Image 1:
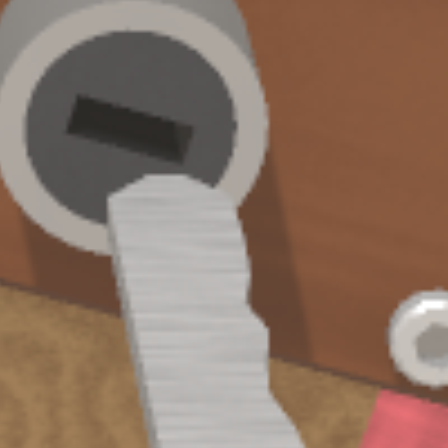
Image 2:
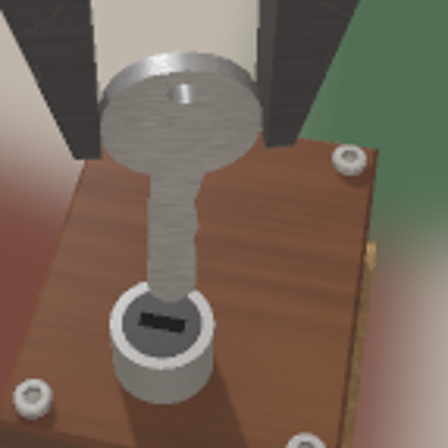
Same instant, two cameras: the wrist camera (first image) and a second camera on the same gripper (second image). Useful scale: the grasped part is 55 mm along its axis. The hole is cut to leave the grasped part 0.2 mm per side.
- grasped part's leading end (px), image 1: (164, 193)
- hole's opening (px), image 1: (130, 129)
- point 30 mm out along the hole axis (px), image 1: (161, 342)
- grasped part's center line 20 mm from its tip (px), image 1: (204, 350)
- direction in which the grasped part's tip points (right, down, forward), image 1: [-0.04, -0.30, 0.95]
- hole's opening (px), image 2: (161, 322)
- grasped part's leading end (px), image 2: (170, 295)
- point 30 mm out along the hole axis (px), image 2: (157, 213)
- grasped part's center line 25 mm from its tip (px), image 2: (175, 203)
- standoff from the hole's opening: 9 mm
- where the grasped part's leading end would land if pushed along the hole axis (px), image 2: (171, 324)
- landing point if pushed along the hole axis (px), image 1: (155, 137)
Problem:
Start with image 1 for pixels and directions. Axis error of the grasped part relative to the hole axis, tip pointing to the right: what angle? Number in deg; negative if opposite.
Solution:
-2
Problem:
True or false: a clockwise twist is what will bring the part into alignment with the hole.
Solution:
True
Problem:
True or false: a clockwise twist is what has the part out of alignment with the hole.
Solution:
False
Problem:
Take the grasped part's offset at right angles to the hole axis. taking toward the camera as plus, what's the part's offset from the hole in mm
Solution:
-1 mm
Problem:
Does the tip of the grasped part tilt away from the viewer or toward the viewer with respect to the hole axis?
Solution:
toward
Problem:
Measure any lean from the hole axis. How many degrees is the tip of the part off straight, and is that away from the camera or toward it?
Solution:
2°, toward the camera
